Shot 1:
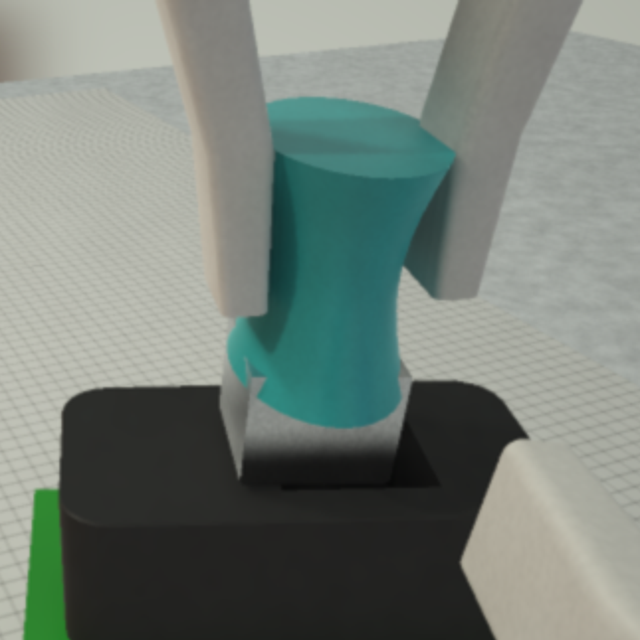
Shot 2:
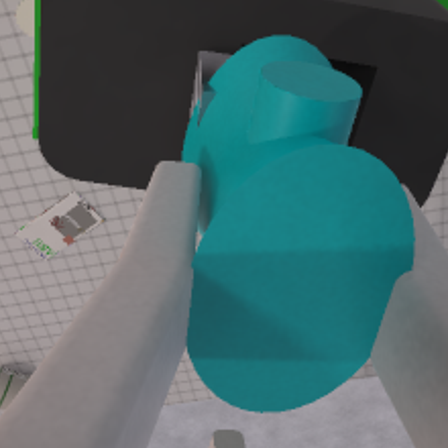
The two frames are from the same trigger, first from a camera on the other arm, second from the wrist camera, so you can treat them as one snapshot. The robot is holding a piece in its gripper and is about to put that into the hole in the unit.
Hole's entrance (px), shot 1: [344, 446]
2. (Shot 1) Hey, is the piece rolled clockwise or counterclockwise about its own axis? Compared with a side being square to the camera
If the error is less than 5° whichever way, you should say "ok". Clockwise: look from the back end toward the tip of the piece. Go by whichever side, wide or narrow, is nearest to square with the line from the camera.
Counterclockwise
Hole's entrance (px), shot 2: [293, 119]
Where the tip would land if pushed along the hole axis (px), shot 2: [252, 116]
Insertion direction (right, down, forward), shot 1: [0.01, 0.83, 0.56]
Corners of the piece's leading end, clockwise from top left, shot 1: [222, 412], [348, 412], [383, 484], [242, 484]
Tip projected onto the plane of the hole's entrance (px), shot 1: [298, 449]
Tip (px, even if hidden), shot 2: [252, 117]
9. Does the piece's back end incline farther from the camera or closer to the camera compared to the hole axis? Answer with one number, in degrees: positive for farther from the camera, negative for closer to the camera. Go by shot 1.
1
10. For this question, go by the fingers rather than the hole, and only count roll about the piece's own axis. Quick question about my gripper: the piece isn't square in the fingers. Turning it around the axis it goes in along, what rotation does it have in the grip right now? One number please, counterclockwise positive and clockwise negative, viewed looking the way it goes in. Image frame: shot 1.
-3°
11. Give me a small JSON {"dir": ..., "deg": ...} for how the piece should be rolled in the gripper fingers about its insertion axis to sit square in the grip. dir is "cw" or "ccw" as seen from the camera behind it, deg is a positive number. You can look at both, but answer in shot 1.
{"dir": "ccw", "deg": 3}
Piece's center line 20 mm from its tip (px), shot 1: [317, 324]
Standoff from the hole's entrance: 0.5 mm
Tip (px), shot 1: [298, 446]
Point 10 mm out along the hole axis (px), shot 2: [301, 146]
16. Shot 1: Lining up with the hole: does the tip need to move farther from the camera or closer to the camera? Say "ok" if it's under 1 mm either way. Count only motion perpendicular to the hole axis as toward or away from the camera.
Farther
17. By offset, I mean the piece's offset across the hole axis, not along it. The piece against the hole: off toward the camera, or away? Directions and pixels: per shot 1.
toward the camera
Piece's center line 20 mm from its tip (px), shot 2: [266, 177]
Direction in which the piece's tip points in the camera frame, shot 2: [-0.05, -0.55, 0.83]
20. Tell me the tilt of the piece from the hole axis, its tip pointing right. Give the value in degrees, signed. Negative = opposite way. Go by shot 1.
-2
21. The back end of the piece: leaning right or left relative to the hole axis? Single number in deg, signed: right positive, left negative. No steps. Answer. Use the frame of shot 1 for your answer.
2
